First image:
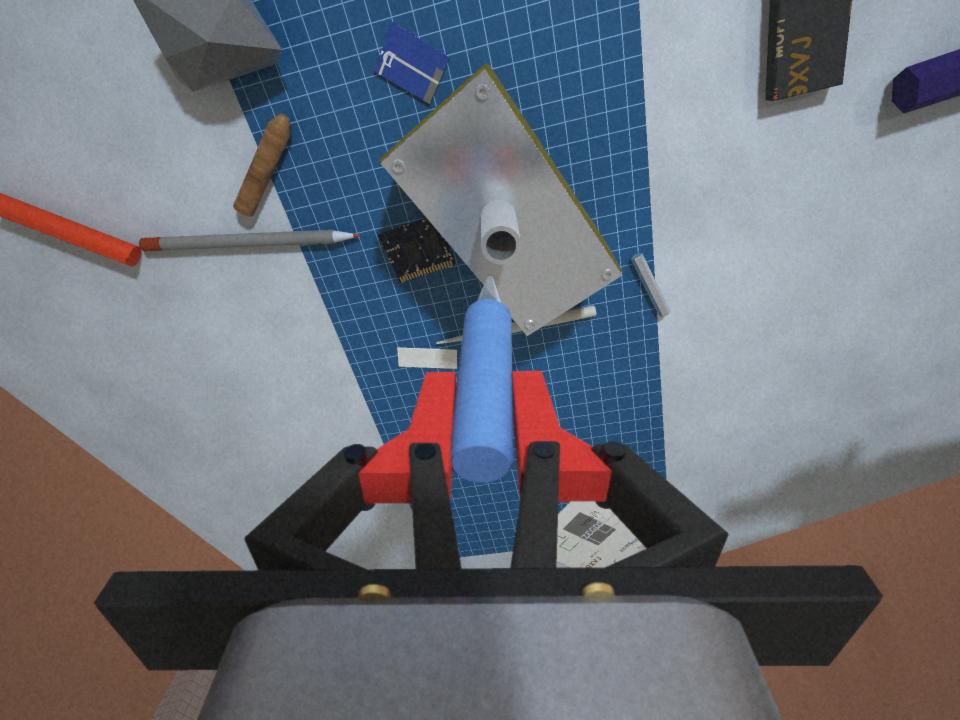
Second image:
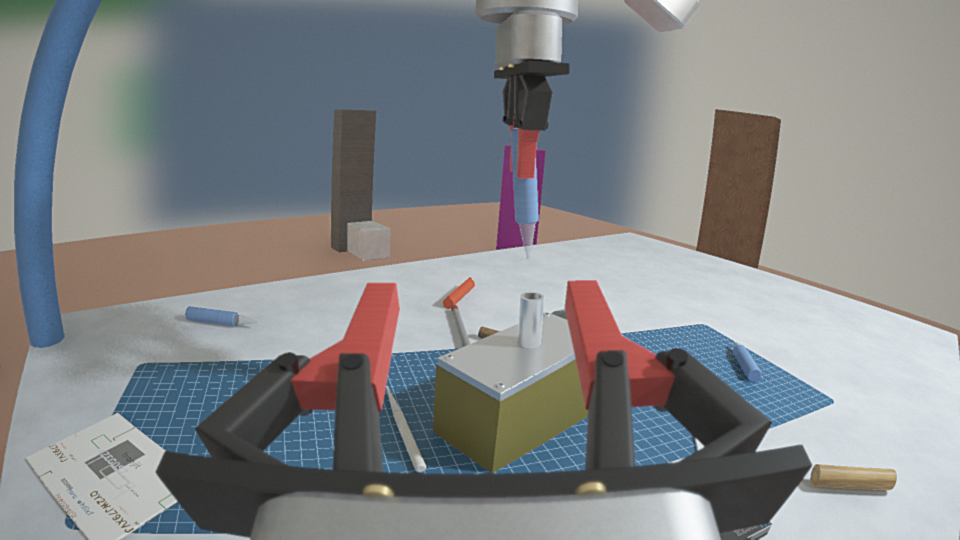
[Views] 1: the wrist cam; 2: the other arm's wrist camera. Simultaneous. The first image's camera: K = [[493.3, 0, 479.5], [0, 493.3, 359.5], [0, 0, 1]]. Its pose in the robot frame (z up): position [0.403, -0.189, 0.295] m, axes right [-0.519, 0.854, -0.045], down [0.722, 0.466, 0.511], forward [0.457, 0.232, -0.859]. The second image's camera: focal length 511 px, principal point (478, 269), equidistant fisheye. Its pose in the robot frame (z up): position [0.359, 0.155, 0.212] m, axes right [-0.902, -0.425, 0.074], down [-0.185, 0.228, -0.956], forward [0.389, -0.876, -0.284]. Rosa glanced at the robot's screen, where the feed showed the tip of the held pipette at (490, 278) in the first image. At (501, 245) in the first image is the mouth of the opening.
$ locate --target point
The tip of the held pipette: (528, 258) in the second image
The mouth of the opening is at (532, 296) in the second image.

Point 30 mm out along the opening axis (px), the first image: (504, 276)
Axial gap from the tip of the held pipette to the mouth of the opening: 24.9 mm
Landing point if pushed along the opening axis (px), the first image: (488, 252)
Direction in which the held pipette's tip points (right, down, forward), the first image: [0.04, -0.63, 0.78]
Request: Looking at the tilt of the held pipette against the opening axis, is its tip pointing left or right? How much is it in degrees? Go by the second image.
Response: 5 degrees right
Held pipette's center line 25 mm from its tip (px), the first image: (488, 316)
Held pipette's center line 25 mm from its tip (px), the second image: (526, 222)
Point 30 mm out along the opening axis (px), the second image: (534, 253)
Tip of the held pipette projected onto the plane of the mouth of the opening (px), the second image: (526, 293)
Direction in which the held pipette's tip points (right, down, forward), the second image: [0.07, 0.95, 0.30]
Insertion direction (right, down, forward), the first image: [0.00, -0.56, 0.83]
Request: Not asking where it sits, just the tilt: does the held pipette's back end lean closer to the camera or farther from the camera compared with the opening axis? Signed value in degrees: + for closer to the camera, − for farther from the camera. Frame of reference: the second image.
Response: -1
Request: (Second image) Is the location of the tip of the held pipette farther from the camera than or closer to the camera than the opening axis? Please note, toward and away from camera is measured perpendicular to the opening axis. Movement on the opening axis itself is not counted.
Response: Farther
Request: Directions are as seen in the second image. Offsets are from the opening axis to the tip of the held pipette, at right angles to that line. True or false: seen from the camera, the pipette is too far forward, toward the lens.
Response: False
